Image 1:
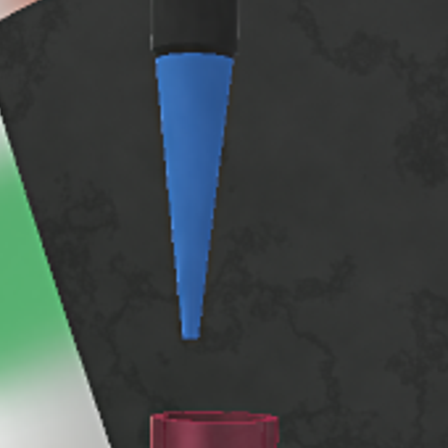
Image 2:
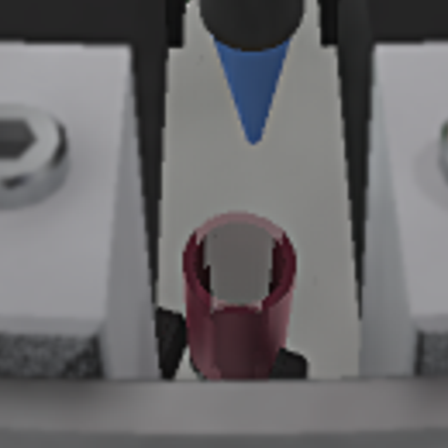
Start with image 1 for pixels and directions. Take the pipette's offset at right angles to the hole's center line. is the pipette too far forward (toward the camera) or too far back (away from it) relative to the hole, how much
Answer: too far back, 11.9 mm
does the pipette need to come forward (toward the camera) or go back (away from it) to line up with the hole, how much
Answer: forward, 11.9 mm
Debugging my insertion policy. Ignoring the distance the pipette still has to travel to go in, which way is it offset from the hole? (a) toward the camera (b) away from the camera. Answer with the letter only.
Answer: b
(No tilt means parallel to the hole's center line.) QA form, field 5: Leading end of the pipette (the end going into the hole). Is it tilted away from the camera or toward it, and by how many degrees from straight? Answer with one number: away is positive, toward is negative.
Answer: 3°
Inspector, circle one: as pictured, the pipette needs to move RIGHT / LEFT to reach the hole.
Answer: Right
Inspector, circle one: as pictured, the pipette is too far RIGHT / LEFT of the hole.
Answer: Left
